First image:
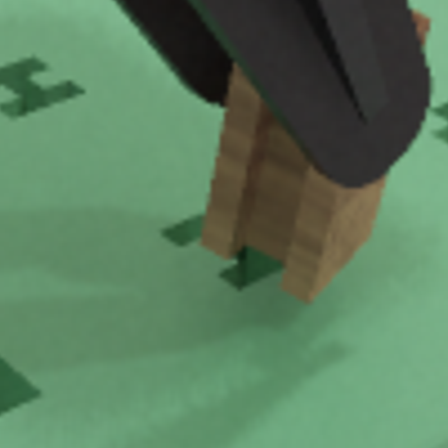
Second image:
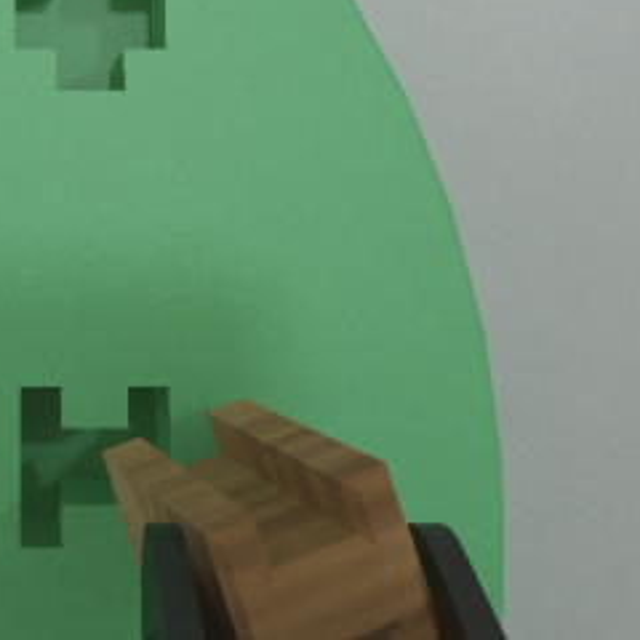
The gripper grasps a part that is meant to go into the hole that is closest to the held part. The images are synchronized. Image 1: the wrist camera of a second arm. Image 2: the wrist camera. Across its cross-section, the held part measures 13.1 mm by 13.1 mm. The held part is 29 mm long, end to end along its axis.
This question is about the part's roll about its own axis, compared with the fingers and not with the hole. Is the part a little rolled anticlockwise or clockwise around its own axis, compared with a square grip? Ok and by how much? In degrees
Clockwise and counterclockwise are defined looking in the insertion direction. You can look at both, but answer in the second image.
18 degrees anticlockwise

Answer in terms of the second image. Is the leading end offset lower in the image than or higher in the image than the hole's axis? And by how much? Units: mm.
1.9 mm lower

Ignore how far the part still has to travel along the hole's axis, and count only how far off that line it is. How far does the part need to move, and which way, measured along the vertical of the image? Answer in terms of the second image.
1.9 mm toward the top

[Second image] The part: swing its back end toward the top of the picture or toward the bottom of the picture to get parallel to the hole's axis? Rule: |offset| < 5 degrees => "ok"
ok

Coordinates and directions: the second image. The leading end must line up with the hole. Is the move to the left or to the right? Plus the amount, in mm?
8.1 mm left

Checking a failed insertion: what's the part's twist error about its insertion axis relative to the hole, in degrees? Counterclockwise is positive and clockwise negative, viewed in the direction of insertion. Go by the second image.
18°

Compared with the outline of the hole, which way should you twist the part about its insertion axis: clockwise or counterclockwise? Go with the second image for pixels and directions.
Twist it clockwise.

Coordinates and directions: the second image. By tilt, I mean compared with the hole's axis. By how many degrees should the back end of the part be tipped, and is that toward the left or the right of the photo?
9°, toward the left.
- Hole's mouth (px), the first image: (244, 239)
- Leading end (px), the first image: (284, 246)
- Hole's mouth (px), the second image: (95, 466)
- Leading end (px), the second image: (195, 499)
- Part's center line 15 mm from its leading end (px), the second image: (257, 546)
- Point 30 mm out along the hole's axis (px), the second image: (126, 556)
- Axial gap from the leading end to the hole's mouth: 4.3 mm
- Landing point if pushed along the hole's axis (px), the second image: (188, 488)
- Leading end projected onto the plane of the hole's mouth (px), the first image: (282, 280)

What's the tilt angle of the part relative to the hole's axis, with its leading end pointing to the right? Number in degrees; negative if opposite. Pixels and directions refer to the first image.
-6
